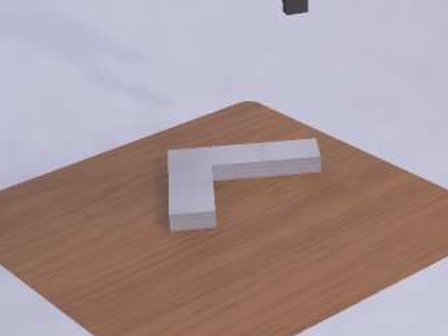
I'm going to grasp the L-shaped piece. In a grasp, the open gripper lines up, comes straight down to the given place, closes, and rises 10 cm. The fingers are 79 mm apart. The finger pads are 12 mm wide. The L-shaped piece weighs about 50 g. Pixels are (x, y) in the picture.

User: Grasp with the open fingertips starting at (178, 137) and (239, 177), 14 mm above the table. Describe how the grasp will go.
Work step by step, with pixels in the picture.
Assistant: Way in: clear.
Between the pads: nothing. They close 3 mm short of it.
Answer: The fingers miss it, and close on air.
